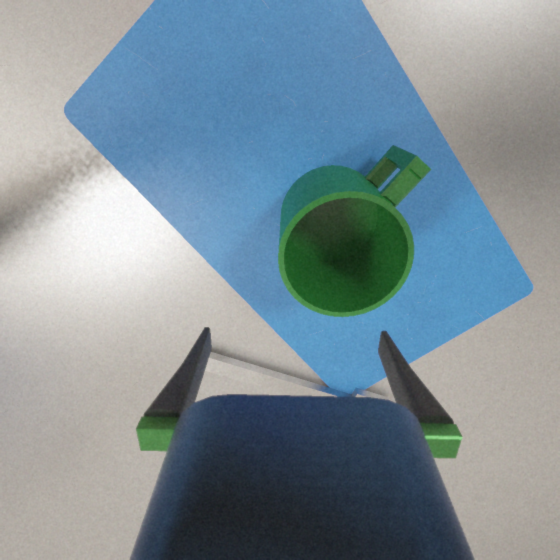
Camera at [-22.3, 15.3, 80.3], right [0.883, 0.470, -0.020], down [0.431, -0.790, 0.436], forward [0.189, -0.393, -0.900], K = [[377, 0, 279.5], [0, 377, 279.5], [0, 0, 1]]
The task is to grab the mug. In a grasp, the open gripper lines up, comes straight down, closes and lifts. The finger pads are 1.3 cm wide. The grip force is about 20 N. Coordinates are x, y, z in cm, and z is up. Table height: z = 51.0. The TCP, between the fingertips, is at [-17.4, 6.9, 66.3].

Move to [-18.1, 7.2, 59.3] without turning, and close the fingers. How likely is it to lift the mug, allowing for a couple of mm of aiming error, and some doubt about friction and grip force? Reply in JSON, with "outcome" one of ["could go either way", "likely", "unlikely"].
{"outcome": "could go either way"}
